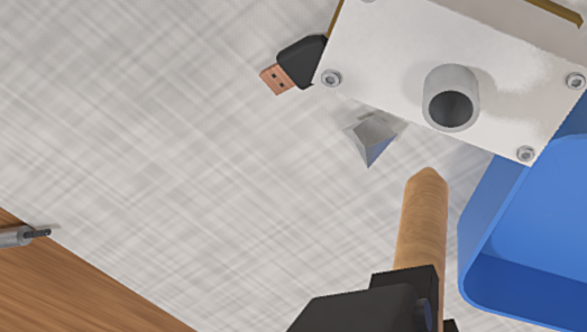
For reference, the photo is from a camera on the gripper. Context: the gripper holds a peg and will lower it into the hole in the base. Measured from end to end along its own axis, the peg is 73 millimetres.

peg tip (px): [428, 173]
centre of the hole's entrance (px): [450, 109]
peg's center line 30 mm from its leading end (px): [420, 254]
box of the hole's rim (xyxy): [428, 90, 473, 127]
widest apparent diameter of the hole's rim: 45 px
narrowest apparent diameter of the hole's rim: 37 px
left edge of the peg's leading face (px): [420, 172]
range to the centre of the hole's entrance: 17.8 cm

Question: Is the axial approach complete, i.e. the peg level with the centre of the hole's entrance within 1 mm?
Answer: no
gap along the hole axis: 28.3 mm
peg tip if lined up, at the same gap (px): [450, 167]
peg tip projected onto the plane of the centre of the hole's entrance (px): [431, 114]

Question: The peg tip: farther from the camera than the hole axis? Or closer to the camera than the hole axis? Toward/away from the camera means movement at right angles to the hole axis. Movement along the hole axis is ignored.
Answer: farther

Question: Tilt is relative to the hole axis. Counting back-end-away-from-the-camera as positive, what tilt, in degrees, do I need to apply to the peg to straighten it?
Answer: 2.6 degrees

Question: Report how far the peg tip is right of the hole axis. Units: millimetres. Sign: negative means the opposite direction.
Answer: -6.1

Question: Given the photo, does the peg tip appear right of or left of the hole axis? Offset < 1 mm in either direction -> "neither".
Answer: left

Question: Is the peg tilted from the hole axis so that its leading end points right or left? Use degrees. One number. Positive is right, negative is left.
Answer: +1.3

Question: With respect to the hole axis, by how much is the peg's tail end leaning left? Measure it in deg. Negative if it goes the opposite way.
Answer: +1.3
